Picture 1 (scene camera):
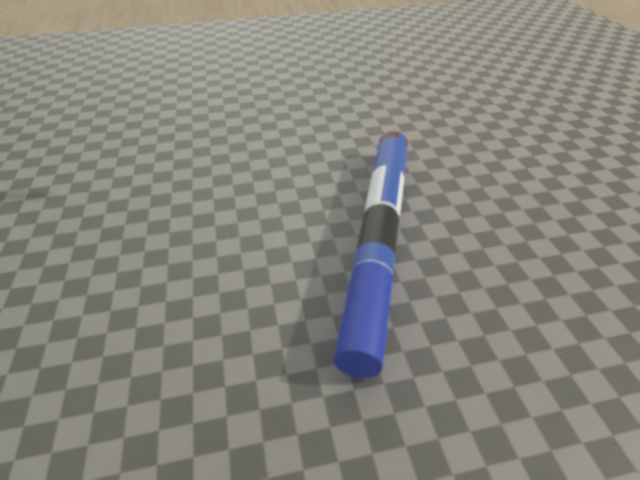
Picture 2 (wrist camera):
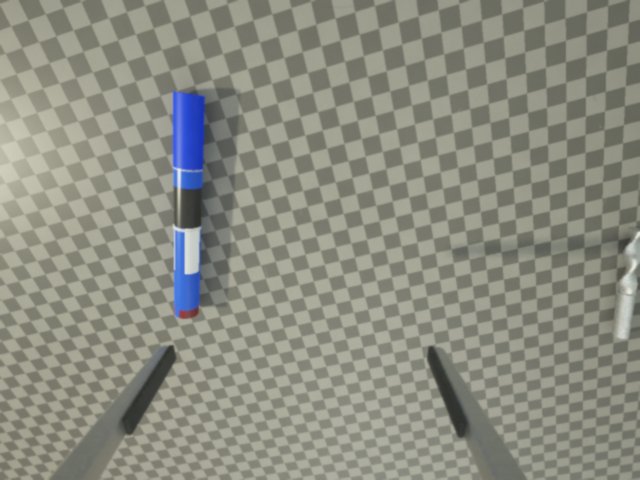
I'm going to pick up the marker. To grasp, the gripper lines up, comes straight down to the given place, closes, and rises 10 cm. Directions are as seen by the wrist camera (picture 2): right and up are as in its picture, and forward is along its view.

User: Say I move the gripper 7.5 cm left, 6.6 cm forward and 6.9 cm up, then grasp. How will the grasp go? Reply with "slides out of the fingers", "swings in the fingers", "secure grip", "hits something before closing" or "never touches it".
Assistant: secure grip

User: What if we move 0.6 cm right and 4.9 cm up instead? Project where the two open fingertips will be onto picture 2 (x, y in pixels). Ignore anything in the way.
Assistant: (190, 234) and (442, 234)

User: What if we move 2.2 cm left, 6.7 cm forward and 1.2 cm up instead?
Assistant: (185, 296) and (356, 297)

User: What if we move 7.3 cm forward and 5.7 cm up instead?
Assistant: (224, 223) and (390, 223)

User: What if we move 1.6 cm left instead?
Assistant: (136, 351) and (387, 352)
